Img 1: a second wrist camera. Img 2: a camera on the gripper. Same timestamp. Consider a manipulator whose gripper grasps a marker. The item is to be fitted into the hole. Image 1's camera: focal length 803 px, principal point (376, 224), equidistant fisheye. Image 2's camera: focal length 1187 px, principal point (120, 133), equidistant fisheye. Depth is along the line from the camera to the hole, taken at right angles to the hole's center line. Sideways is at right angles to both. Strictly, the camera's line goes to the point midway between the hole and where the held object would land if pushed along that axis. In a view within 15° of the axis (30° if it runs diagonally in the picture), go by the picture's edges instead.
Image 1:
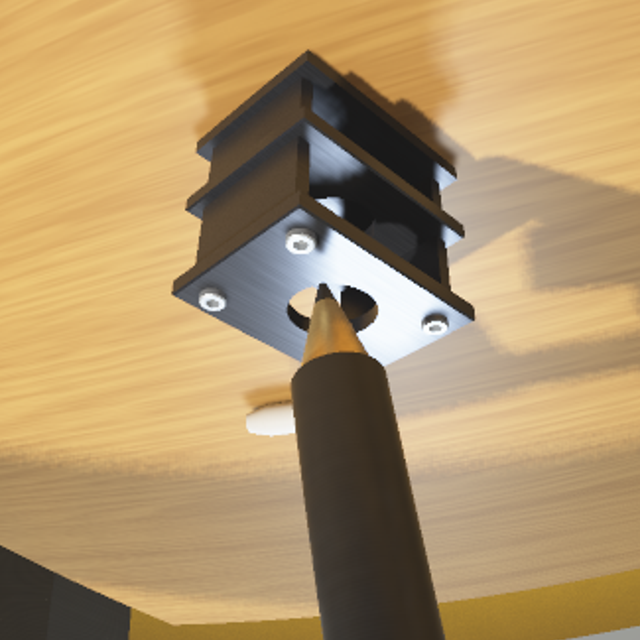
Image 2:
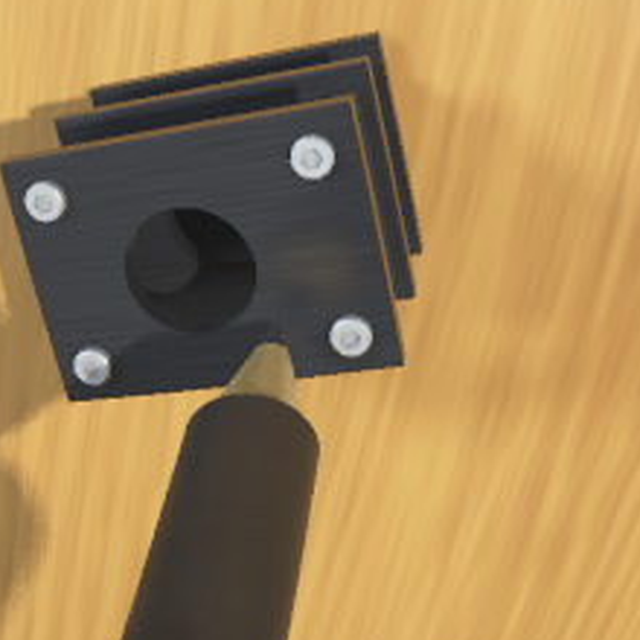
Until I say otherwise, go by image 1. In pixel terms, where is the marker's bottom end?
(322, 285)
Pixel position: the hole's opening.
(332, 311)
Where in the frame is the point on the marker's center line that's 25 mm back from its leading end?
(342, 406)
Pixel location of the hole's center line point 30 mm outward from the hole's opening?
(332, 462)
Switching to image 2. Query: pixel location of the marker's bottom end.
(277, 331)
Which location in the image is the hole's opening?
(189, 271)
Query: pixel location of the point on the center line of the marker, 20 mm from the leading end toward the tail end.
(252, 442)
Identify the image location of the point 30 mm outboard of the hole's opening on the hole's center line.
(118, 386)
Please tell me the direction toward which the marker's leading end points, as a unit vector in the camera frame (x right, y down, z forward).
[0.24, -0.45, 0.86]
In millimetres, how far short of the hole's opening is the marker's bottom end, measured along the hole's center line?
4 mm
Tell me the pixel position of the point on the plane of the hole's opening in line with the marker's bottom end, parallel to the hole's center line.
(282, 319)
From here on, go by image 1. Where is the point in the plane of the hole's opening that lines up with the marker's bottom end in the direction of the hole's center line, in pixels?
(323, 268)
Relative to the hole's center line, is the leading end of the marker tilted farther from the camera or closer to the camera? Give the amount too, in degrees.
8 degrees farther
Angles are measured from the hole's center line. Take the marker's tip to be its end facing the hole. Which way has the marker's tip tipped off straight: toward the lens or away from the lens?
Away from the lens, by 8°.
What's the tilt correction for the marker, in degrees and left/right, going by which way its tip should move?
7° right
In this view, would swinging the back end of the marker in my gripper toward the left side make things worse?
No
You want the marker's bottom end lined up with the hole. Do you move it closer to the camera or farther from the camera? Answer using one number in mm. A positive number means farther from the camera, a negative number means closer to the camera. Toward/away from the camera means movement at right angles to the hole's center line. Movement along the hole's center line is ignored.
+13
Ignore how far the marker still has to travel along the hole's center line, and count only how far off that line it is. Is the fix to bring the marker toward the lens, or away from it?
Away from the lens, 13 mm.
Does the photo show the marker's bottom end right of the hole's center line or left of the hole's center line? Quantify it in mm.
2 mm left
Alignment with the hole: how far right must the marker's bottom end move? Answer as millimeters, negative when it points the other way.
+2
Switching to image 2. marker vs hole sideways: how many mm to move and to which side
13 mm, left
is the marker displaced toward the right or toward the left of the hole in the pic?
toward the right
